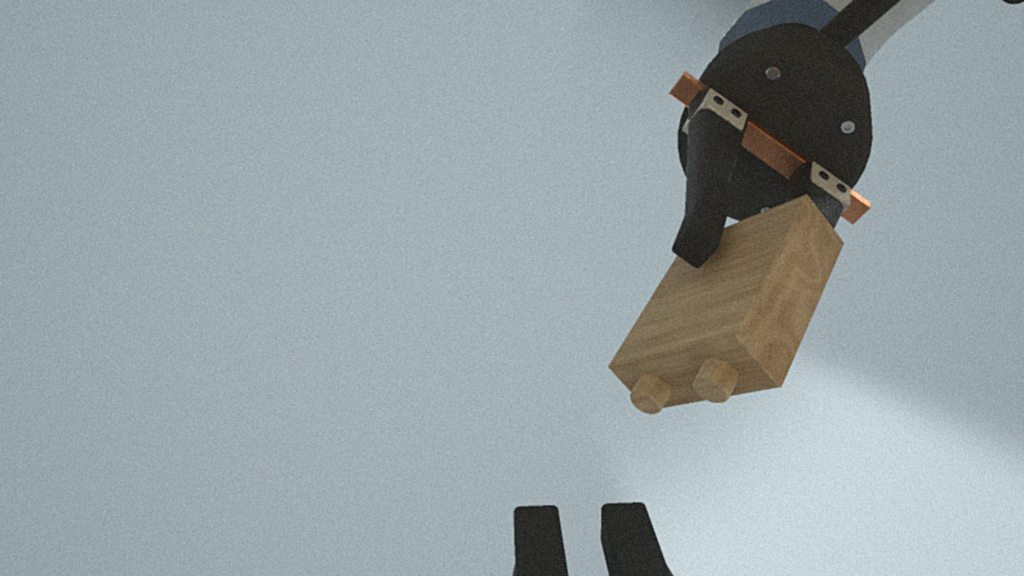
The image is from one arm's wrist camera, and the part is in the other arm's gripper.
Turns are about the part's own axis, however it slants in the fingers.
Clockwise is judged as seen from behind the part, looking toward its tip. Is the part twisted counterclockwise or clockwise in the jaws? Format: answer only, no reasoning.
Counterclockwise

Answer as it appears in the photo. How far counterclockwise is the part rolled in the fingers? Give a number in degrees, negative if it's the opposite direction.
-17
